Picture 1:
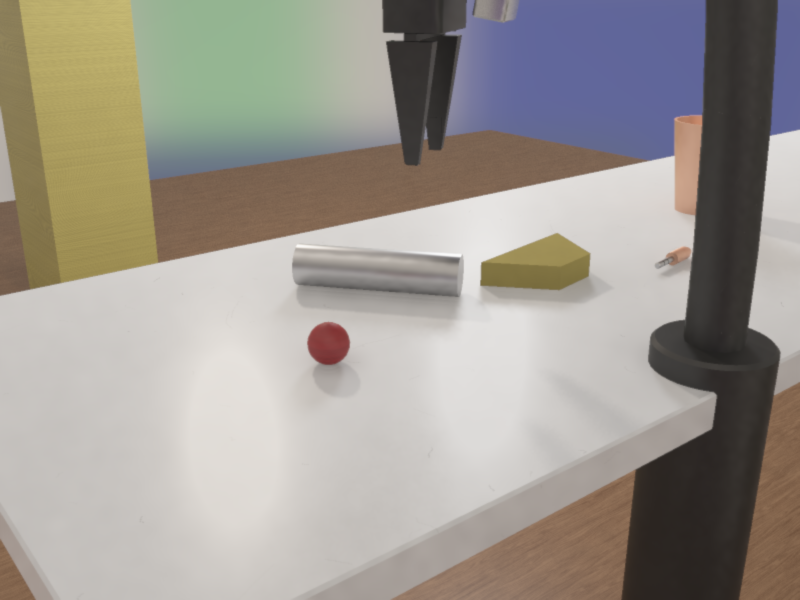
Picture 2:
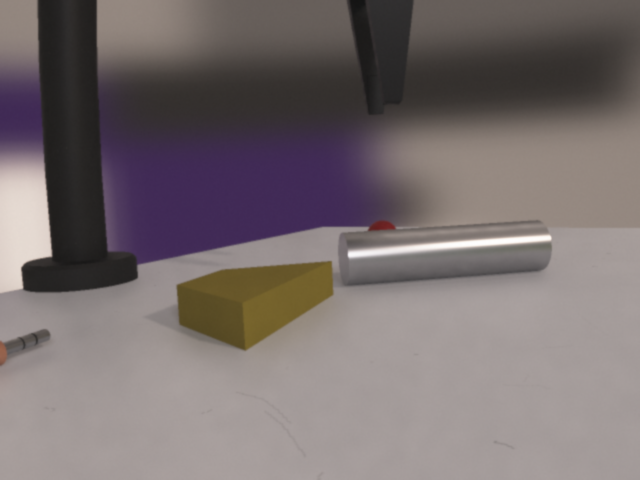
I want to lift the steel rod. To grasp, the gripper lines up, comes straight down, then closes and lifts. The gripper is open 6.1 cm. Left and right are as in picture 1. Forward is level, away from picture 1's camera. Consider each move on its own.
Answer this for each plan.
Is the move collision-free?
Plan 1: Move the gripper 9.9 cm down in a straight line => Yes
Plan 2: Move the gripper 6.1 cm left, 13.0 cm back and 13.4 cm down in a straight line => No
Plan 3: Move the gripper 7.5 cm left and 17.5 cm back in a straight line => Yes
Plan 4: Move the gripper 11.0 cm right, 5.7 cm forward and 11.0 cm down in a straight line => No
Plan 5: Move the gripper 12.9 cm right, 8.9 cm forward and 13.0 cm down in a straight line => No
